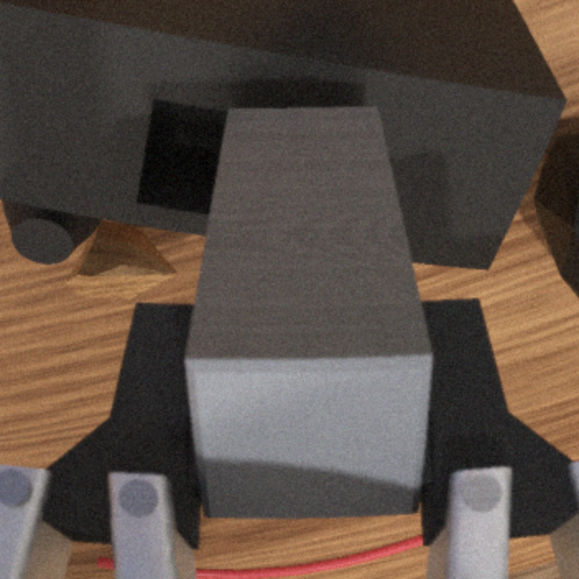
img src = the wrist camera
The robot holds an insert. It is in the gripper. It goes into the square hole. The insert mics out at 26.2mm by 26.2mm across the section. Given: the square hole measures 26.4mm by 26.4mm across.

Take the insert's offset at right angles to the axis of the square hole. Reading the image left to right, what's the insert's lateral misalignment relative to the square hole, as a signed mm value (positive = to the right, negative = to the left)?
+17.5 mm

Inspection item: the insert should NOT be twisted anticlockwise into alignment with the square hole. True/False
True

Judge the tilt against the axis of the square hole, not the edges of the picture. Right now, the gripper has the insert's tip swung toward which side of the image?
Right

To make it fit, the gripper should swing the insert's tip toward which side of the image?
Left

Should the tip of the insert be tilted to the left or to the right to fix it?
The tip should be tilted to the left.

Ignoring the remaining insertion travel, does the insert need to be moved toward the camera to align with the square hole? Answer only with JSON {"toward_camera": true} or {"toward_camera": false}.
{"toward_camera": false}

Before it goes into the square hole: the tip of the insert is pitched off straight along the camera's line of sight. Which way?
Away from the lens

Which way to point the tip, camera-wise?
Toward the camera.

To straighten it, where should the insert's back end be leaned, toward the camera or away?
It should be leaned away from the camera.
